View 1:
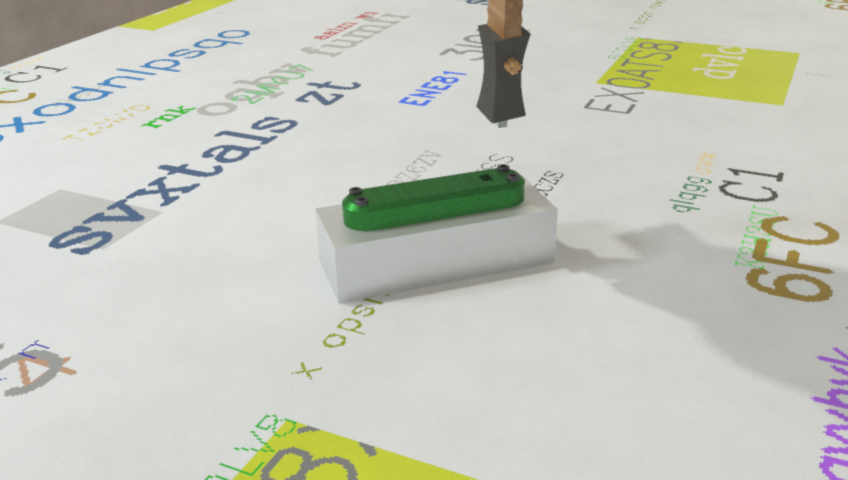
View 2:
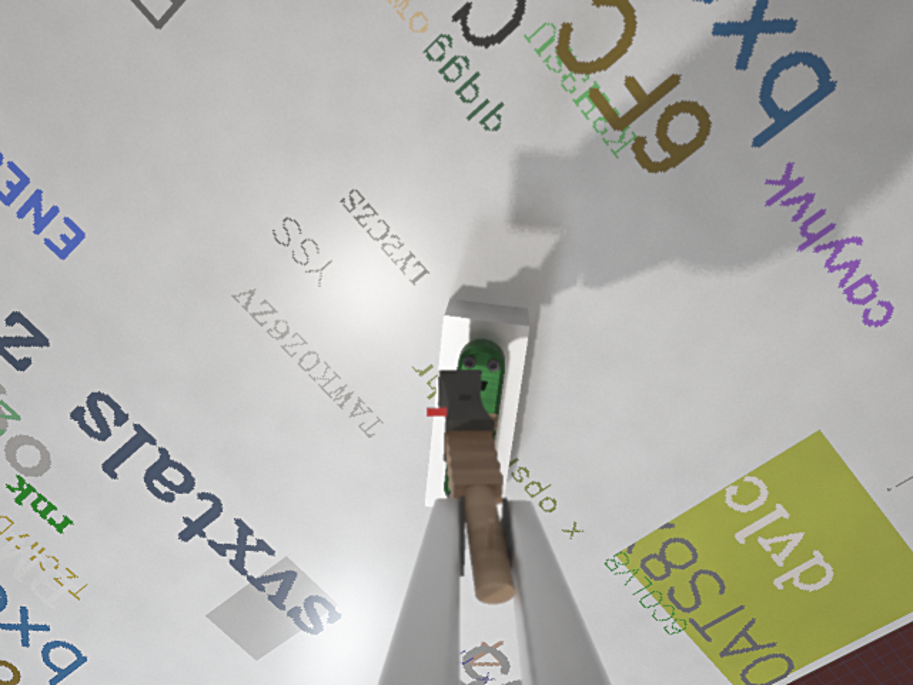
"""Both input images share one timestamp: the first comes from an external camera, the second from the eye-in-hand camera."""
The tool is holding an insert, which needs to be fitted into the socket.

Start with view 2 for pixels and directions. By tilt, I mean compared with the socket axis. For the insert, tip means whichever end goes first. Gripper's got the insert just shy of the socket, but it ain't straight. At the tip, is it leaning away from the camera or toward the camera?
Toward
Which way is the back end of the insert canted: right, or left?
It's canted right.
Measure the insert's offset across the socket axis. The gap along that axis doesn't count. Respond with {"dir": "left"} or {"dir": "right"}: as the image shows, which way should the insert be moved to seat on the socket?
{"dir": "right"}
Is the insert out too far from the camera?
No
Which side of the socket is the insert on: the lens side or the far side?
the lens side
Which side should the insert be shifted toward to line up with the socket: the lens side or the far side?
the far side
